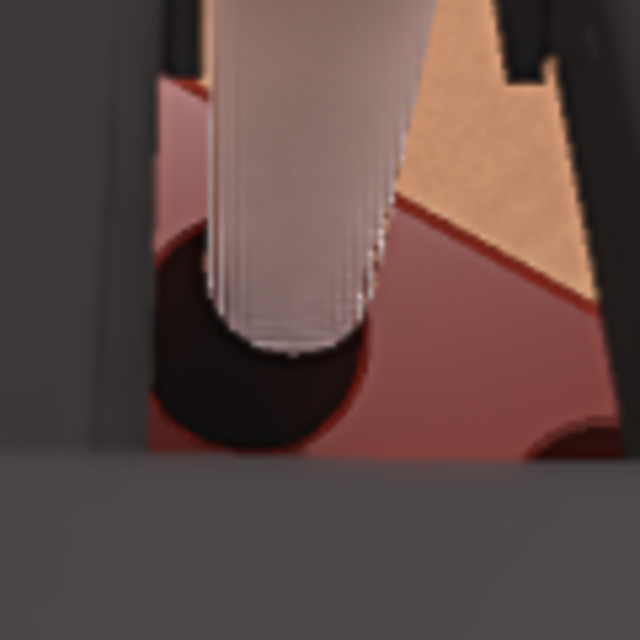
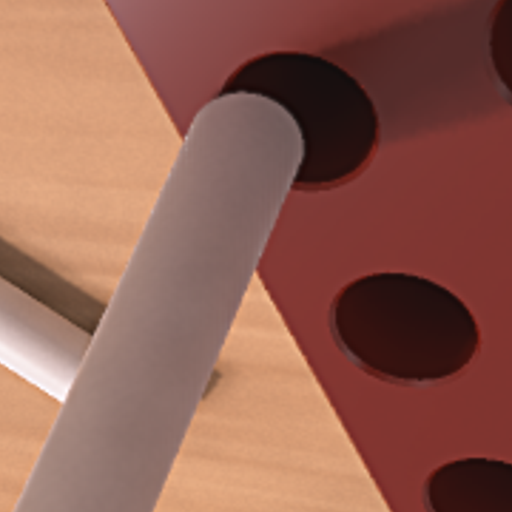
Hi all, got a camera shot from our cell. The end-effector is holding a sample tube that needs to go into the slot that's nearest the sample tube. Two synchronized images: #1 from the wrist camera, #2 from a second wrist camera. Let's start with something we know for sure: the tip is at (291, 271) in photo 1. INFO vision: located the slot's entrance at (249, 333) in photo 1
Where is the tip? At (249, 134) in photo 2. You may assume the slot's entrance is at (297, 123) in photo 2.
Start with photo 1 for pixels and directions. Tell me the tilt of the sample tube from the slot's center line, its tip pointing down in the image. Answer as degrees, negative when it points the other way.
0
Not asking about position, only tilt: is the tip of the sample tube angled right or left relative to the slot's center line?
right
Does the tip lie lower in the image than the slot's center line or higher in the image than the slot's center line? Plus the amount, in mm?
higher, 3.9 mm
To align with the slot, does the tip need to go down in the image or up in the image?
down
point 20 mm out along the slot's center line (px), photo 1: (285, 258)
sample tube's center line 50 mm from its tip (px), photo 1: (319, 33)
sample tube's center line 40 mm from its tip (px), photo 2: (109, 453)
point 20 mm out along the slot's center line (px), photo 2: (215, 266)
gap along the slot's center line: 0.6 mm
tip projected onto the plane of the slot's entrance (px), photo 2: (251, 130)
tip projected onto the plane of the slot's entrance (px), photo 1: (290, 273)
